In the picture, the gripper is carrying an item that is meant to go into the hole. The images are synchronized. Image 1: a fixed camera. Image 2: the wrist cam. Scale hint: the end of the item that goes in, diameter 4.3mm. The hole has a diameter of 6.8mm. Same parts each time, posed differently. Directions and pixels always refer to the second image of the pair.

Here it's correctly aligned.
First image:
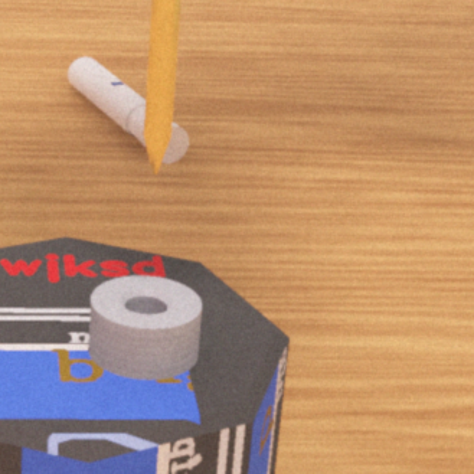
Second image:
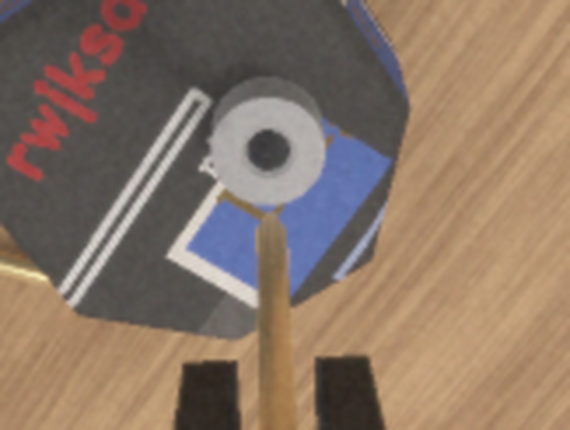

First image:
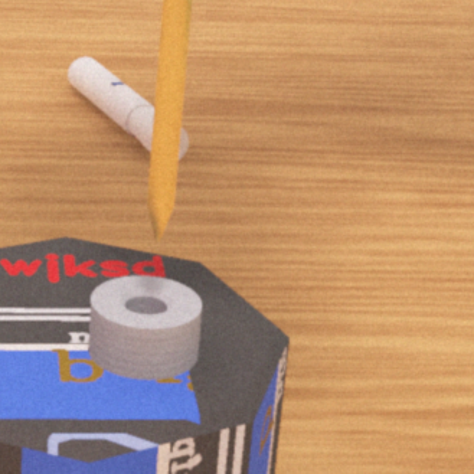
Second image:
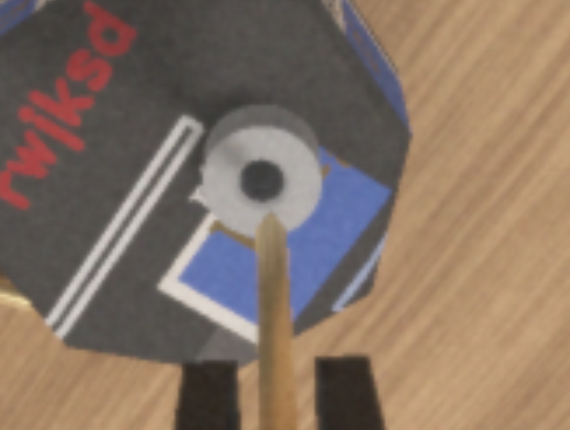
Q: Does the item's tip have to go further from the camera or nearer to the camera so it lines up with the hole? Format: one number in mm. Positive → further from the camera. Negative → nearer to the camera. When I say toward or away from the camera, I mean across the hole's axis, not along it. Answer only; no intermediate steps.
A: 0.4
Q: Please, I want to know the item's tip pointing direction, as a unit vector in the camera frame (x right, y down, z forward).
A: [-0.03, -0.53, 0.85]

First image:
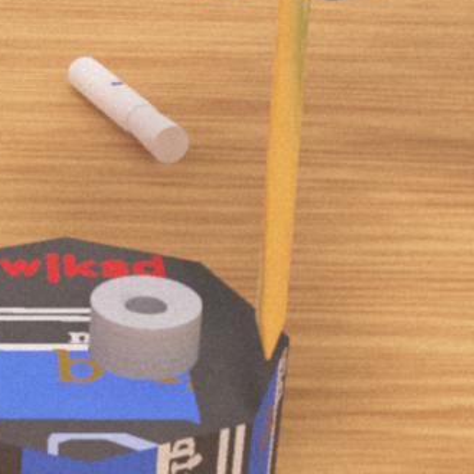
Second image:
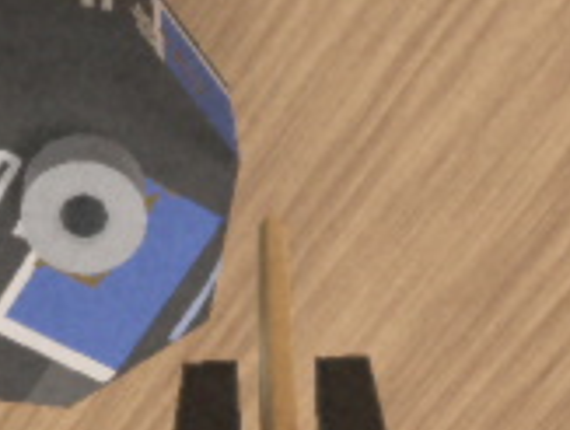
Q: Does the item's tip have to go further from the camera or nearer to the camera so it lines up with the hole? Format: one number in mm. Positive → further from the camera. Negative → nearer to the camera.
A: 0.2
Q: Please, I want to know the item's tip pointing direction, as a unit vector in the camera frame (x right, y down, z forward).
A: [-0.03, -0.53, 0.85]

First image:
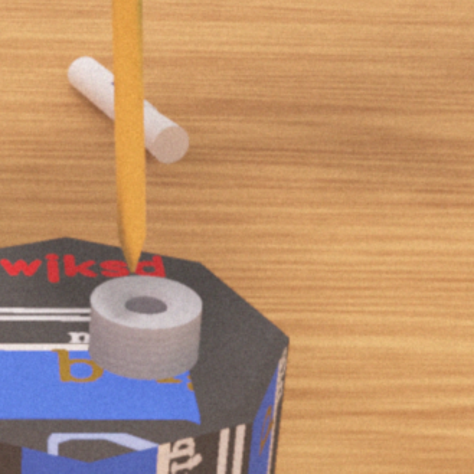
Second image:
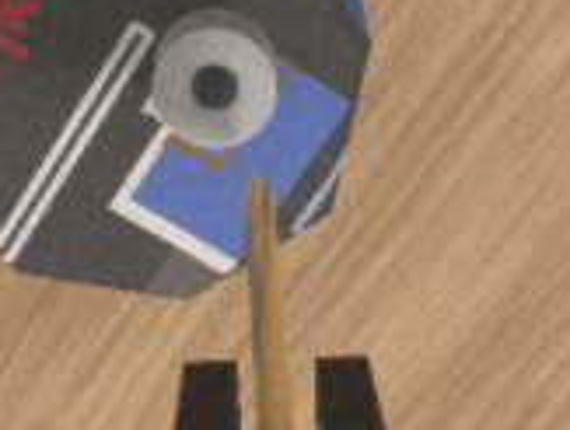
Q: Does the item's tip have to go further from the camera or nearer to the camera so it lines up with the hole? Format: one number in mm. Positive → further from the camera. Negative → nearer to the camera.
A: -8.1
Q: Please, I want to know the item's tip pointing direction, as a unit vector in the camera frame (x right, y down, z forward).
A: [-0.05, -0.63, 0.78]
